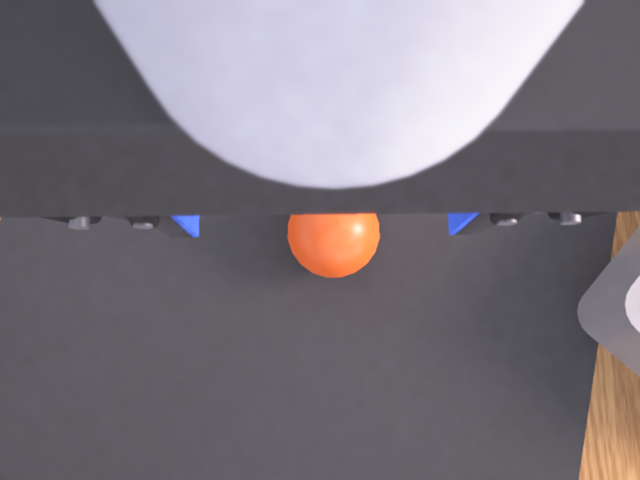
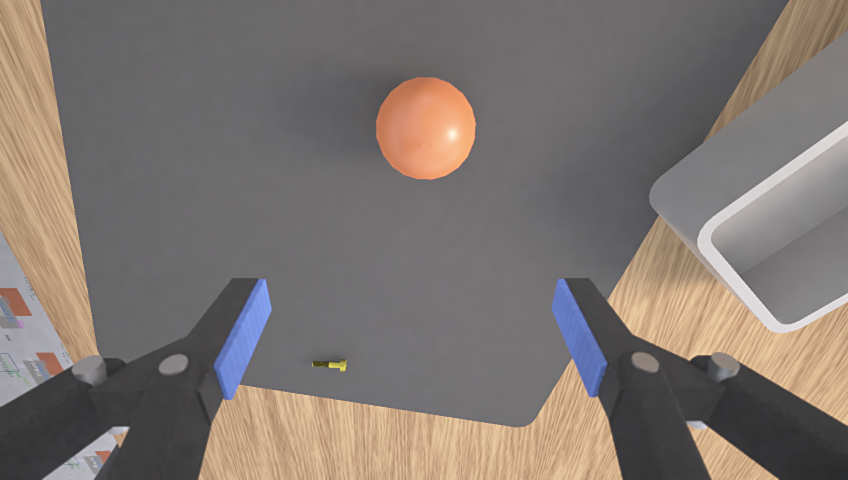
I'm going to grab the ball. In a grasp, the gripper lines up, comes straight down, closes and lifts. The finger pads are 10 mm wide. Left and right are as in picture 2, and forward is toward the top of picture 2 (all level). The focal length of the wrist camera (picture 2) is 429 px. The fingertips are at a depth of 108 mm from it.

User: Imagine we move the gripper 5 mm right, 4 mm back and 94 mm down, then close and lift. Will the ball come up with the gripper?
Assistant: No

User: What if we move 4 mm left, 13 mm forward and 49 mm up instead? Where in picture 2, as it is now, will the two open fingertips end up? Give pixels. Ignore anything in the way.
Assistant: (116, 439) and (635, 434)

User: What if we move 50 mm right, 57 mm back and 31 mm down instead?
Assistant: (452, 359) and (638, 358)

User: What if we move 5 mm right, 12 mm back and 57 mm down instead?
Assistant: (331, 225) and (520, 225)

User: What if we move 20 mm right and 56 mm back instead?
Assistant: (364, 432) and (588, 430)
